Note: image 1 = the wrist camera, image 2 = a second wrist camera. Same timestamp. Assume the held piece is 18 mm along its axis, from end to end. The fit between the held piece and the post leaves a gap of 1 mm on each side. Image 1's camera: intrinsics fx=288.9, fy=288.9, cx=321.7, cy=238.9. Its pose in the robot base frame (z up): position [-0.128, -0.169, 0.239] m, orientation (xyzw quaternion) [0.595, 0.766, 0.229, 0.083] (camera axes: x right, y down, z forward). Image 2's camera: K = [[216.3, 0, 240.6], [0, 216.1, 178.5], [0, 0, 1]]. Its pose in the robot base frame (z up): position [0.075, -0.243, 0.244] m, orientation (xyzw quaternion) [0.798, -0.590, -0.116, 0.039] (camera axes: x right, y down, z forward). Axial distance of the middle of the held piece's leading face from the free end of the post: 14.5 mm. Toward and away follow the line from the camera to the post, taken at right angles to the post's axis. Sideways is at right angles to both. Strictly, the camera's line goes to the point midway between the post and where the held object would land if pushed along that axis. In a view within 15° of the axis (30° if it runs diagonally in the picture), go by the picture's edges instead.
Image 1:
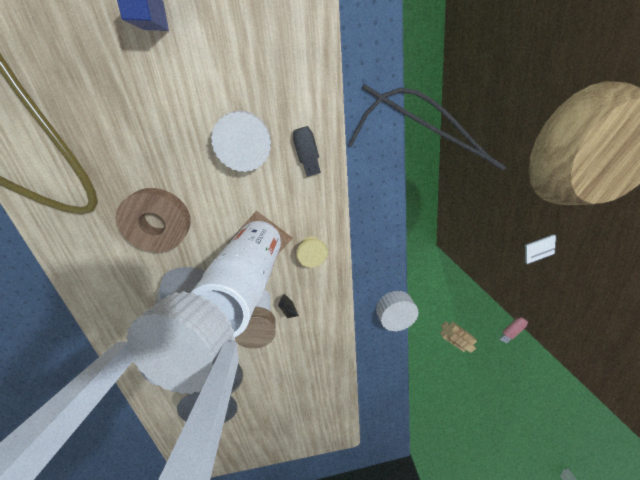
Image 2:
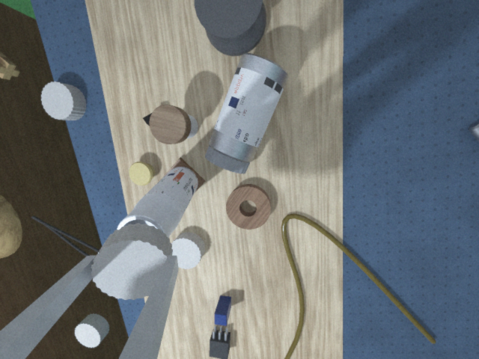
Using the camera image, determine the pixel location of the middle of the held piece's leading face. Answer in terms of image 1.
(195, 329)
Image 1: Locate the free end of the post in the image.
(216, 314)
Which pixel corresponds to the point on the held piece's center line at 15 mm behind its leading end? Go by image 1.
(173, 351)
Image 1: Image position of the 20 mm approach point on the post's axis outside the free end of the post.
(201, 339)
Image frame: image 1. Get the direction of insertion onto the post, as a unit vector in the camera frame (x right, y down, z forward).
[0.00, -0.33, 0.94]
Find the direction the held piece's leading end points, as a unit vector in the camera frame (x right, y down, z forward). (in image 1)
[0.20, -0.33, 0.92]
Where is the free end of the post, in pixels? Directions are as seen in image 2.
(141, 237)
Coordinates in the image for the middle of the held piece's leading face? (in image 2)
(139, 251)
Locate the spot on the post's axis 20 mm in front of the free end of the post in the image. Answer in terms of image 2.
(127, 256)
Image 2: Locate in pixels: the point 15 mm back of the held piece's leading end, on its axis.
(133, 268)
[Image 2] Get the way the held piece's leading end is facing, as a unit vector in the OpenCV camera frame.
[-0.21, -0.31, 0.93]
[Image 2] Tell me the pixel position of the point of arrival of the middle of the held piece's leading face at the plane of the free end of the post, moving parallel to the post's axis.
(148, 238)
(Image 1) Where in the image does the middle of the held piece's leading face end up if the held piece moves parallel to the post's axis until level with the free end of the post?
(206, 312)
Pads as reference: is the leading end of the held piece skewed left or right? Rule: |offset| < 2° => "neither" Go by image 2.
Left
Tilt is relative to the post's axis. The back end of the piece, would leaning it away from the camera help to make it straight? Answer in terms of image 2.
Yes
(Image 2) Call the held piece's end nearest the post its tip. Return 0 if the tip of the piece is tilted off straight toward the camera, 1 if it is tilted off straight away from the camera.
1
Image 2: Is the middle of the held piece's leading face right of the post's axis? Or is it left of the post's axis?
Right
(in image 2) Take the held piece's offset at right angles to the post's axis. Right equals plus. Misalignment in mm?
4.6 mm
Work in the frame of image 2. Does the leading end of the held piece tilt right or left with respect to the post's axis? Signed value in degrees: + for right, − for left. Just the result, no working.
-9
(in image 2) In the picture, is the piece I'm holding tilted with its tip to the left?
Yes
